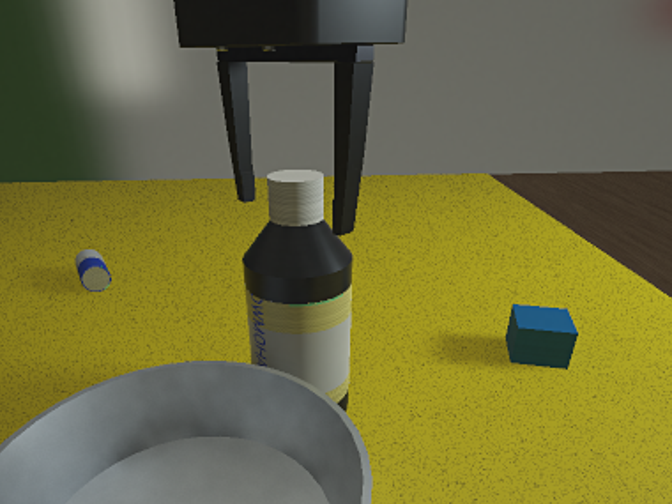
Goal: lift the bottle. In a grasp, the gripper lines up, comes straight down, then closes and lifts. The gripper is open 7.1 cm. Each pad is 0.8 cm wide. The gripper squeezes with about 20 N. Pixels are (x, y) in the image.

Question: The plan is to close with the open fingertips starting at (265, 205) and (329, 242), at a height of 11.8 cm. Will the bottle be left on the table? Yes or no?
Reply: No
